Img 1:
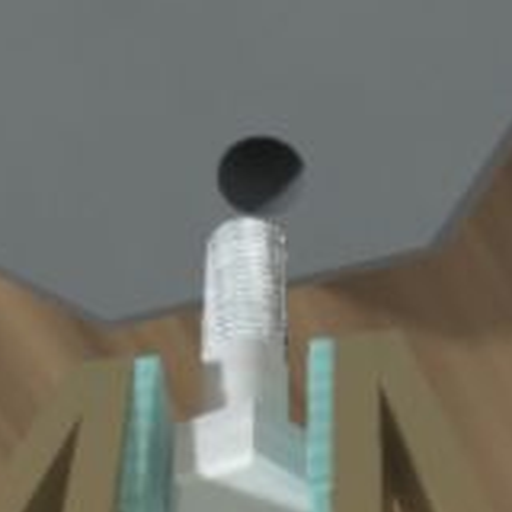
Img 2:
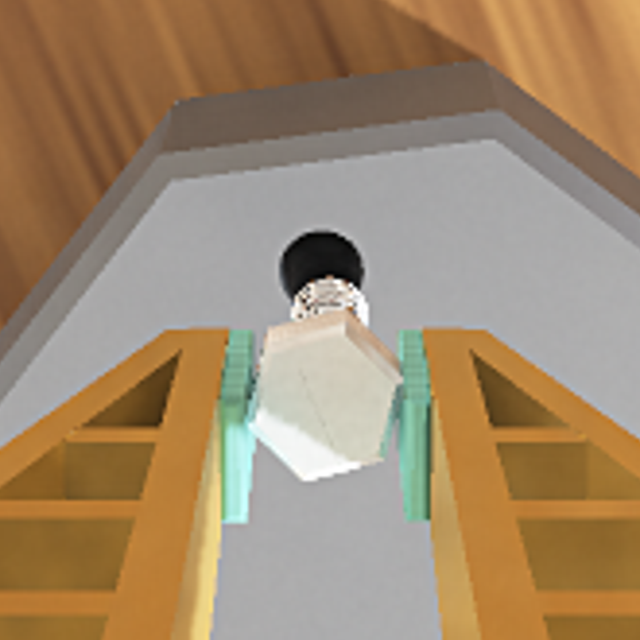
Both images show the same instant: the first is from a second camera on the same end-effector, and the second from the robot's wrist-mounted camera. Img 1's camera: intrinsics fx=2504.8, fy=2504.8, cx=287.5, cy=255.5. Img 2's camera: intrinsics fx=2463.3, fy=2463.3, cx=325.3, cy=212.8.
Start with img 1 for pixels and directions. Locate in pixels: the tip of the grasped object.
(247, 250)
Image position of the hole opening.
(261, 176)
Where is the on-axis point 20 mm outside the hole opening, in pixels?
(254, 297)
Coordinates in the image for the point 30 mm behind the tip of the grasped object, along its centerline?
(241, 507)
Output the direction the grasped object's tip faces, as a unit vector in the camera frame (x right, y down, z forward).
[0.00, -0.54, 0.84]
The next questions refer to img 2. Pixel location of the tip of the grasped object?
(329, 314)
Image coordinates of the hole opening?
(321, 271)
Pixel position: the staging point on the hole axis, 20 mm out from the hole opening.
(319, 343)
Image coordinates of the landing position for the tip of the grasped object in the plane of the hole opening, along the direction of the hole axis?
(330, 271)
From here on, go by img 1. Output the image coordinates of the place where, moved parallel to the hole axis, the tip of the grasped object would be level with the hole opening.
(252, 177)
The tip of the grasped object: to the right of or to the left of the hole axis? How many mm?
left, 0.7 mm
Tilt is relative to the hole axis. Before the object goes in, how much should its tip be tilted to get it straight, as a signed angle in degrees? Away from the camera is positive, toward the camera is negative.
+6°
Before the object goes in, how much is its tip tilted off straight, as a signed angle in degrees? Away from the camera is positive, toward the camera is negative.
-6°
